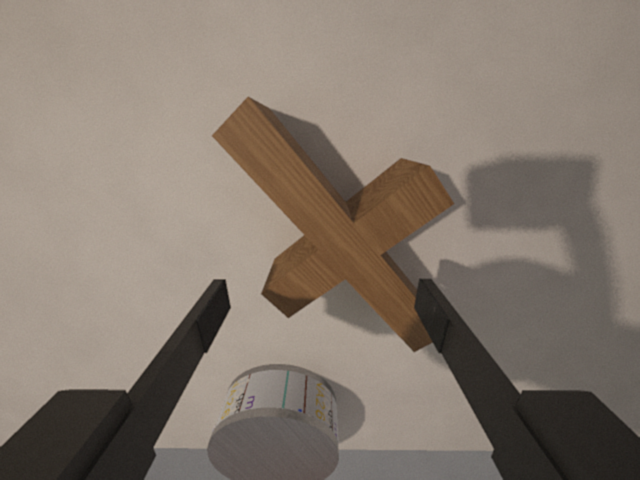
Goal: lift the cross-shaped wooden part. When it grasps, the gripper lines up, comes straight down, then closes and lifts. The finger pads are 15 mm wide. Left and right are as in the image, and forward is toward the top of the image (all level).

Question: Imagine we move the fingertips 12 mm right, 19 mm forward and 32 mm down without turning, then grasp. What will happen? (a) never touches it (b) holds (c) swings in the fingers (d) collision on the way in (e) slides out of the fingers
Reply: b
